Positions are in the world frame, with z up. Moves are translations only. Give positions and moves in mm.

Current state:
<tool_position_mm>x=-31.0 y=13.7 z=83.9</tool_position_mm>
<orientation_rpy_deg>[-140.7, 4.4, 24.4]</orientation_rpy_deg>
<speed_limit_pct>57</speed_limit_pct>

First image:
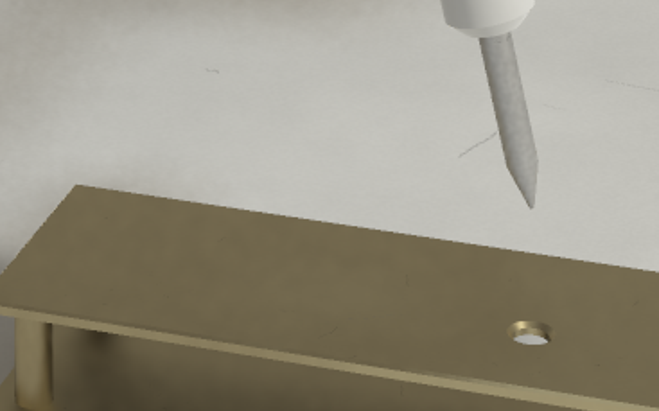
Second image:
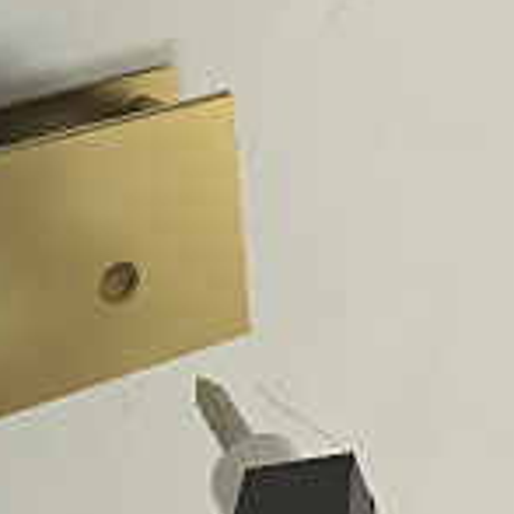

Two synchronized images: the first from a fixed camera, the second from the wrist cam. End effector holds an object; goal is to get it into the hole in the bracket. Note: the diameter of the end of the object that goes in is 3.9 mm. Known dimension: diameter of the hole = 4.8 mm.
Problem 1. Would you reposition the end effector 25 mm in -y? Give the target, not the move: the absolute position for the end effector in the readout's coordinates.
x=-31.0 y=-11.3 z=83.9

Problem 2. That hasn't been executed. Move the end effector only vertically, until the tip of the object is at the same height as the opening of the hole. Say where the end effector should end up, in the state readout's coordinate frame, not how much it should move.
x=-31.0 y=13.7 z=63.6

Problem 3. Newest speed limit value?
57%
